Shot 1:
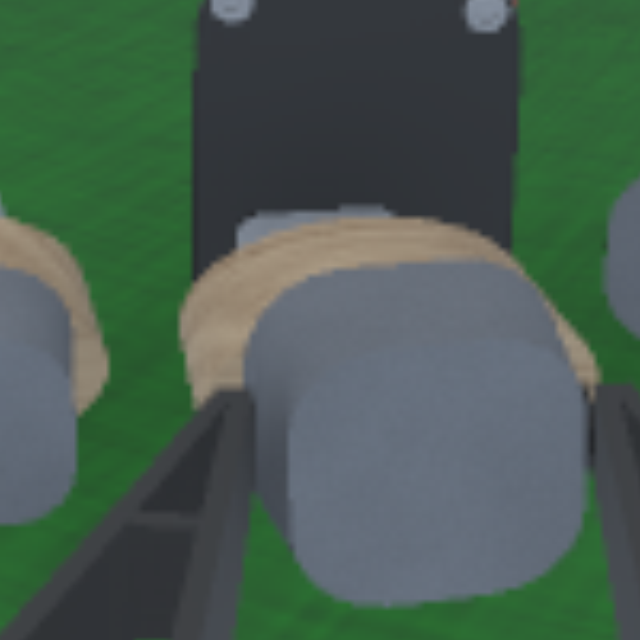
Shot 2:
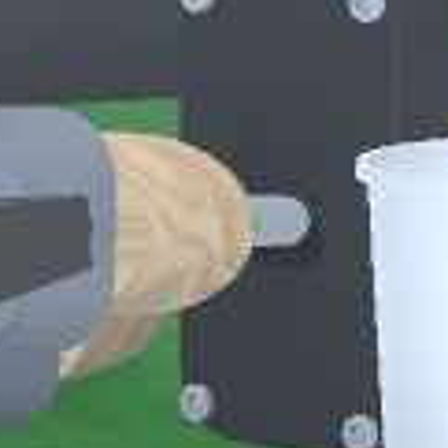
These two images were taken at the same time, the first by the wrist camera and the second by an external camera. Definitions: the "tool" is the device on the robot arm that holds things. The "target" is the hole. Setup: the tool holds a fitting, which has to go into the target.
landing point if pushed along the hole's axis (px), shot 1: [317, 226]
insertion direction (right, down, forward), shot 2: [0.76, -0.17, 0.62]
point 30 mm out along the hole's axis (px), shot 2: [126, 259]
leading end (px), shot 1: [317, 233]

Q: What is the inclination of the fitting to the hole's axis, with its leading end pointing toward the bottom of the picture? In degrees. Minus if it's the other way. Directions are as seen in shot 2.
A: 3

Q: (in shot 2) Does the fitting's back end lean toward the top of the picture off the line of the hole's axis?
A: yes
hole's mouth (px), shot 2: [260, 237]
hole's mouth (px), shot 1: [321, 246]

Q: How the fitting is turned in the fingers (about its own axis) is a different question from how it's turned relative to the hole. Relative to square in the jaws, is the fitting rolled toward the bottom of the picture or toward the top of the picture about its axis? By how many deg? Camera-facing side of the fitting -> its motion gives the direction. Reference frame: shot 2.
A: up, 1°
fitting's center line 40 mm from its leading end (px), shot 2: [105, 225]
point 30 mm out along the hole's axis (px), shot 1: [310, 337]

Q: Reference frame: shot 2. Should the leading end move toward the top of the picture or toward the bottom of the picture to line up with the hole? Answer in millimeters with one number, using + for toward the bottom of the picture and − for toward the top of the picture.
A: 3.2

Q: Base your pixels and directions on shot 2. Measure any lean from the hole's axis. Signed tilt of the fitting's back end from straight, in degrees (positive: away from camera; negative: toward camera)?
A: -12°

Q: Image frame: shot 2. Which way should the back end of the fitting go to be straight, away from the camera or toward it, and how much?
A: Away from the camera, 12 degrees.
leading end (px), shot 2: [247, 219]
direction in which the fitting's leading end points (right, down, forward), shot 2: [0.62, -0.10, 0.78]
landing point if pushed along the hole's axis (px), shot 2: [258, 217]

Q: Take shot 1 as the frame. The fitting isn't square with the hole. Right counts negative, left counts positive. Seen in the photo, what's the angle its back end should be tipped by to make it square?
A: 11°

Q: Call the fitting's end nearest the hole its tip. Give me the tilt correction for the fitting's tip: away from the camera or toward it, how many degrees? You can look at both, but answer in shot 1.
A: Toward the camera, 7°

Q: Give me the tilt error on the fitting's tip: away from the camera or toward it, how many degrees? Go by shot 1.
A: Away from the camera, 7°
